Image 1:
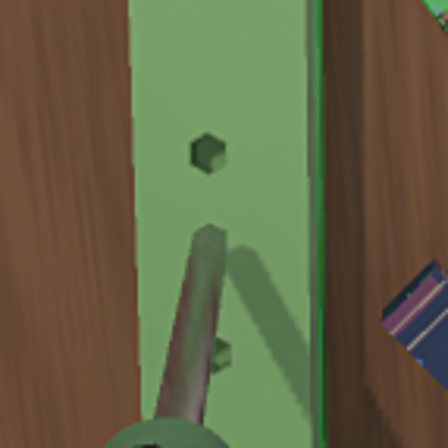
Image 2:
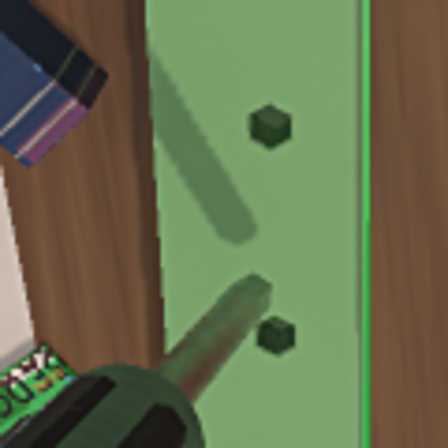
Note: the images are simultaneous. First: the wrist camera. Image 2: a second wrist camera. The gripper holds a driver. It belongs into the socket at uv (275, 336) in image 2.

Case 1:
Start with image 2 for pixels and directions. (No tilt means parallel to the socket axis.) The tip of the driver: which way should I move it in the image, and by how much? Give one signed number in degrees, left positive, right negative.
8°

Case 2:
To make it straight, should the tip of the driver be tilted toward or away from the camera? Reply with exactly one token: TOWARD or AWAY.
TOWARD

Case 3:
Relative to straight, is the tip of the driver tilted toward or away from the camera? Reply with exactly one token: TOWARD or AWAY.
AWAY

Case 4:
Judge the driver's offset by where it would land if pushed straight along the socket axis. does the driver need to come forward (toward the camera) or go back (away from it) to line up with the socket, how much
back, 13.7 mm

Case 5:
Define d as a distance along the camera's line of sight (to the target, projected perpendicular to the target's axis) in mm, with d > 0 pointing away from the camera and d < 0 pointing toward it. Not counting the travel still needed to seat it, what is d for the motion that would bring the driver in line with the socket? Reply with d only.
13.7

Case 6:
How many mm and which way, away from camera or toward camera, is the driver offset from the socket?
13.7 mm toward the camera.

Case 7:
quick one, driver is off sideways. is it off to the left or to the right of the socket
to the left

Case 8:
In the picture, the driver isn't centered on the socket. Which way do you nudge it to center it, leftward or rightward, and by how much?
Rightward, 4.8 mm
